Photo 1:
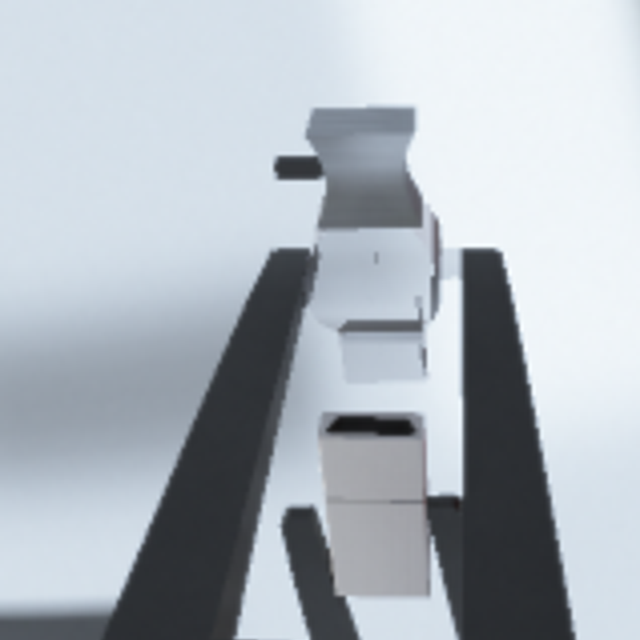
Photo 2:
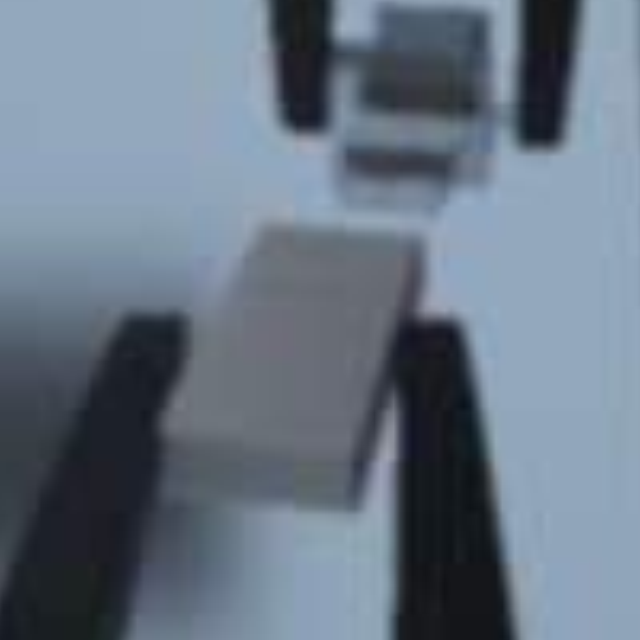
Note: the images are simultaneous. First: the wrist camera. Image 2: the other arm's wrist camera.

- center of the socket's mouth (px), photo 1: x=371, y=425
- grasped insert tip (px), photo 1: x=386, y=376
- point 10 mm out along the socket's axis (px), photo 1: x=368, y=385
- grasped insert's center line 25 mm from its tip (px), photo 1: x=375, y=266
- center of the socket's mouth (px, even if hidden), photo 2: x=341, y=260
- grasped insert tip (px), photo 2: x=388, y=202
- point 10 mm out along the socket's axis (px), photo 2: x=355, y=224
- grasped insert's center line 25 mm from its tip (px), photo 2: x=410, y=116
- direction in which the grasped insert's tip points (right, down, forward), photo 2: [-0.11, 0.34, -0.93]
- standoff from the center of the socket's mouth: 13.3 mm
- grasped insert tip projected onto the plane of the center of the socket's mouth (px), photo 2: x=371, y=249
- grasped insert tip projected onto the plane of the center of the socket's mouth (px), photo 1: x=390, y=431
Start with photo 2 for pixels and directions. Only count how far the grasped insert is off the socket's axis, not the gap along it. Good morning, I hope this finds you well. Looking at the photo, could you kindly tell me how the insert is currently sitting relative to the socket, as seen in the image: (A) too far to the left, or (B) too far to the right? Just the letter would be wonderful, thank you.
B
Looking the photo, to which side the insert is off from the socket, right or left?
Right
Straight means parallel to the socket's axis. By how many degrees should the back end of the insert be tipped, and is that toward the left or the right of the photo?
3°, toward the right.
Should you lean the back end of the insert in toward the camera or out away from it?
away
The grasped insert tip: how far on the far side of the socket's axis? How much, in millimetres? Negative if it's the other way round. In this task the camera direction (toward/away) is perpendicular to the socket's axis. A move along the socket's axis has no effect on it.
-2.9
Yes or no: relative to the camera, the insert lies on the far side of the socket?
No
